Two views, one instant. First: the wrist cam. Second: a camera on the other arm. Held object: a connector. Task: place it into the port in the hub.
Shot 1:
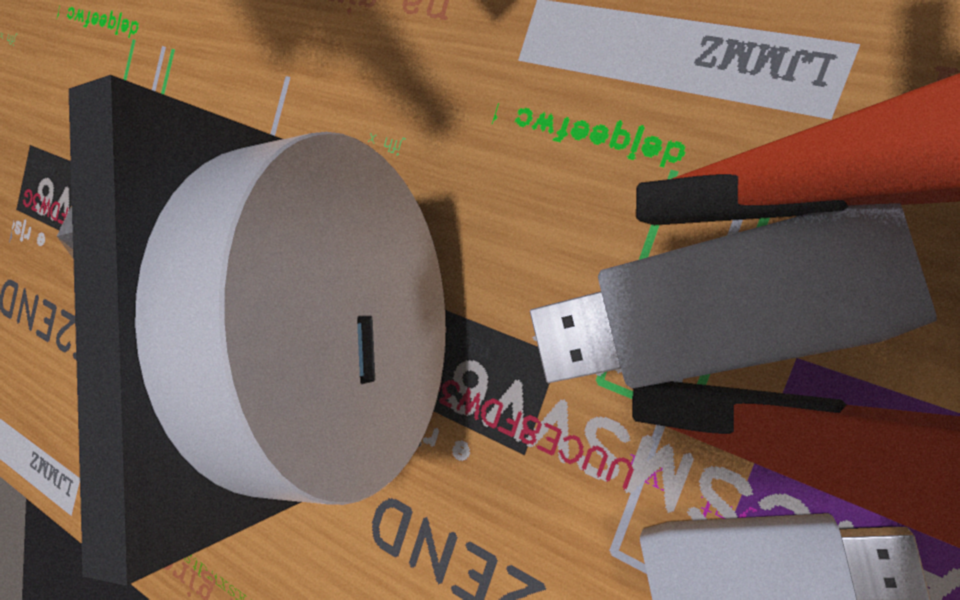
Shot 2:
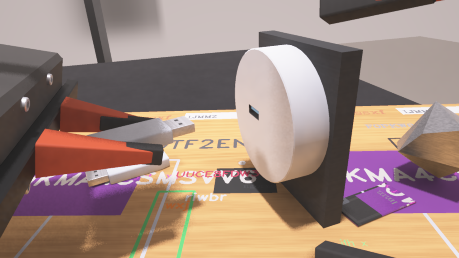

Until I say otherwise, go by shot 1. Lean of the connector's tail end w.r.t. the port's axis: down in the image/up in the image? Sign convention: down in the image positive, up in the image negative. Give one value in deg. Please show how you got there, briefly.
Tip at (541, 345)
50 mm back along its center line: (907, 261)
If it were straight, that would be at (922, 334)
The difference has a component of 73.6 px up in the image
At about 7.87 px/mm, that's 73.6 / 7.87 = 9.4 mm
Its tail end leans asin(9.4 / 50) = 11° that way, so its tip points down in the image
Answer: -11
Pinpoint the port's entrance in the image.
(366, 349)
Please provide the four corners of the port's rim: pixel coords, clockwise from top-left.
(356, 315), (372, 315), (375, 381), (360, 385)
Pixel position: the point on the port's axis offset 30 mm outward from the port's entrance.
(519, 344)
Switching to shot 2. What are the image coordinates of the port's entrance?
(253, 112)
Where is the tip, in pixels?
(189, 123)
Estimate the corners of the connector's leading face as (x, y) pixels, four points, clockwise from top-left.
(184, 115), (194, 123), (195, 131), (185, 123)
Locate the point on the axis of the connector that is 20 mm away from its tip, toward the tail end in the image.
(149, 134)
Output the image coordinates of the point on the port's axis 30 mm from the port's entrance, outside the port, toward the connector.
(197, 122)
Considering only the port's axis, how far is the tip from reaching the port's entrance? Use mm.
33.7 mm
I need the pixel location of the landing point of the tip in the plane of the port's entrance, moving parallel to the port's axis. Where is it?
(253, 112)
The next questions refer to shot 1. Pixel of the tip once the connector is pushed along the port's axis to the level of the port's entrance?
(366, 350)
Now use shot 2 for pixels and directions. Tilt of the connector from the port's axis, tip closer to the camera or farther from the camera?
farther
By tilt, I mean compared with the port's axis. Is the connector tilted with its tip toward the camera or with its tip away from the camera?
It's tilted 10° with its tip away from the camera.
